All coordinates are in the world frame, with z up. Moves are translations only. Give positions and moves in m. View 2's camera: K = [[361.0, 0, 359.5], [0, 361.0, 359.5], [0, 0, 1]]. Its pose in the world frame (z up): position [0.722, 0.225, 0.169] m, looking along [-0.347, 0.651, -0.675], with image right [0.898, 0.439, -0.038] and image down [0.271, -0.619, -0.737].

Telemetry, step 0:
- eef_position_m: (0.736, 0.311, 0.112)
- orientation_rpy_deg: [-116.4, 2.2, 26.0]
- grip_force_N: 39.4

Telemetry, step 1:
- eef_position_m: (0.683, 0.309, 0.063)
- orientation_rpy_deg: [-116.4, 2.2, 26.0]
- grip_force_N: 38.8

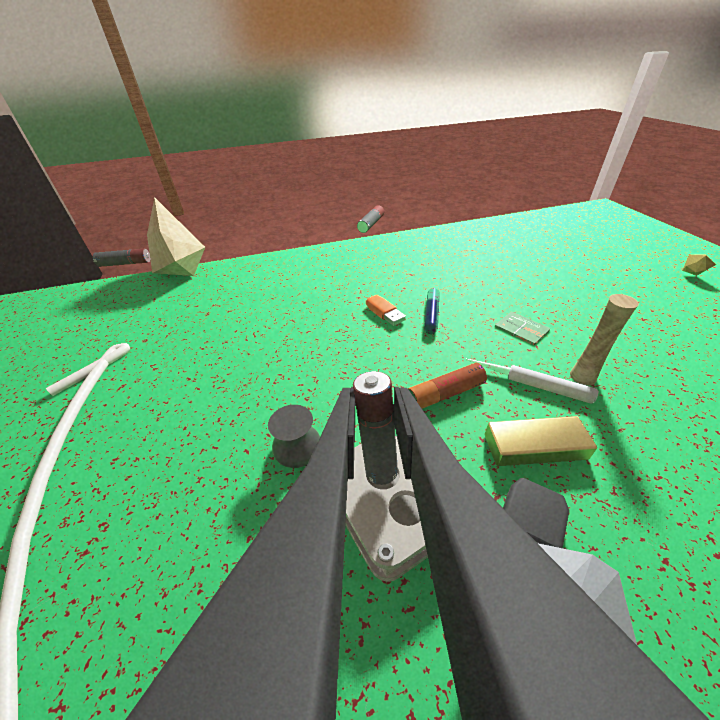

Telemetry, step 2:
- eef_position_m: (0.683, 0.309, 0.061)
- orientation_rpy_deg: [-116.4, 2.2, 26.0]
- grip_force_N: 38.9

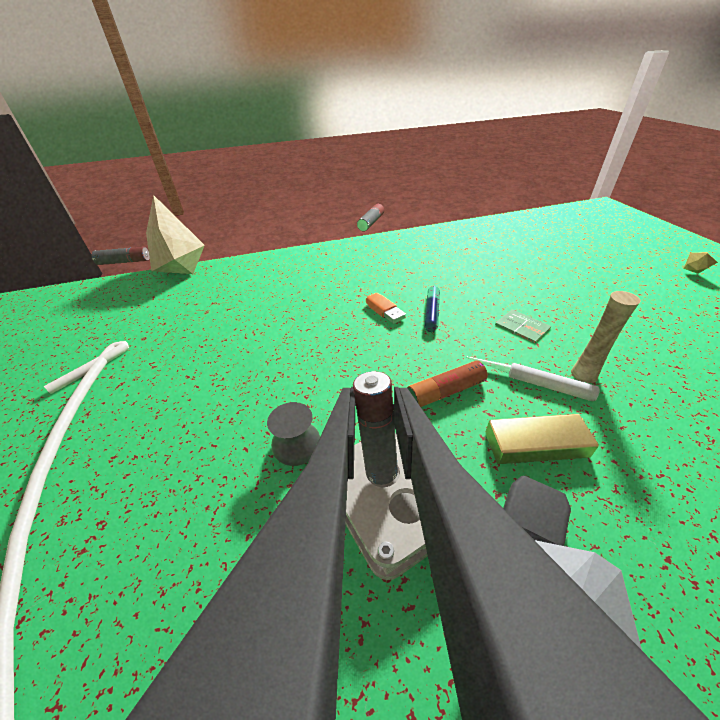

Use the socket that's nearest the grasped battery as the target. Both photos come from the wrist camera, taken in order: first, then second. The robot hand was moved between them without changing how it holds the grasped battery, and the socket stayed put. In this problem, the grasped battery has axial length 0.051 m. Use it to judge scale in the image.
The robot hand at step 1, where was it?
(0.683, 0.309, 0.063)
